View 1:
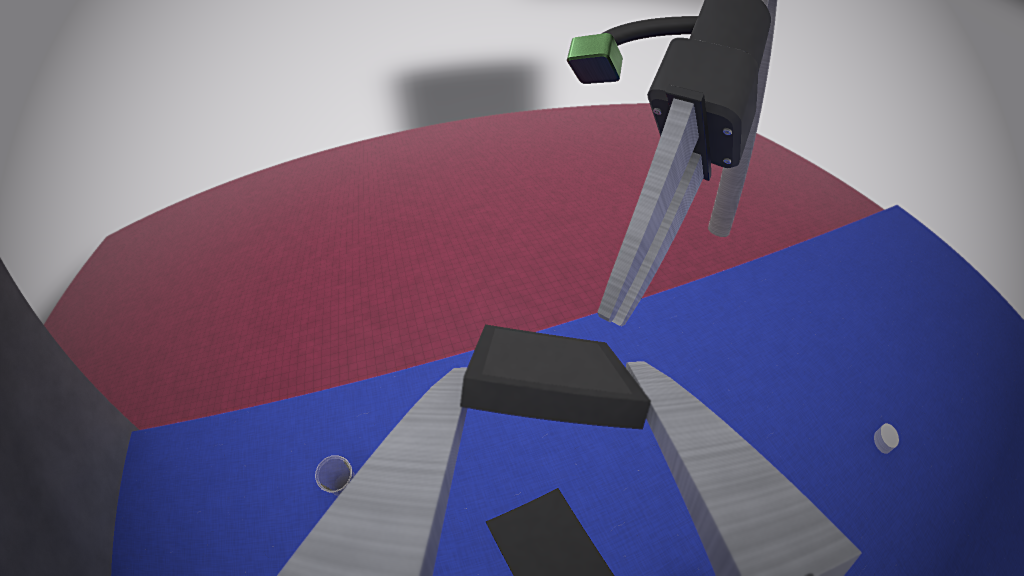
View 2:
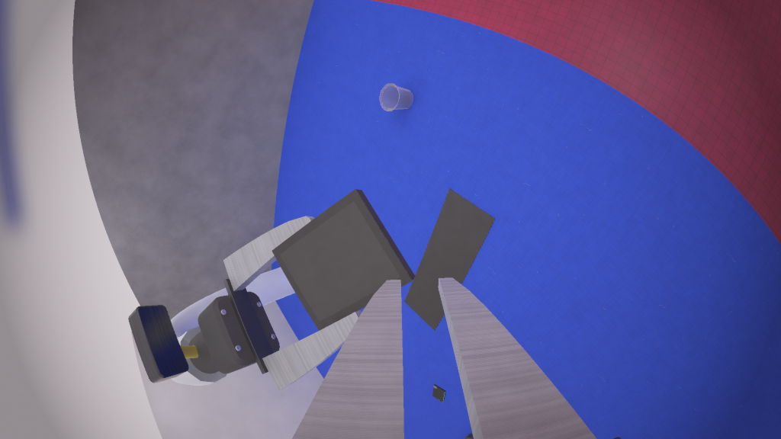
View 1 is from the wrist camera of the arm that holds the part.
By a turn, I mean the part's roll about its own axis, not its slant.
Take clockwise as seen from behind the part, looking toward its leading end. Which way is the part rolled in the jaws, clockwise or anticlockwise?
Clockwise

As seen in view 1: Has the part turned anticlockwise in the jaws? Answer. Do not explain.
No

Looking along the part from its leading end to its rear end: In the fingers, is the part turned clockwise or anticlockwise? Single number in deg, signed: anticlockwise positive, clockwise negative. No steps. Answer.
11
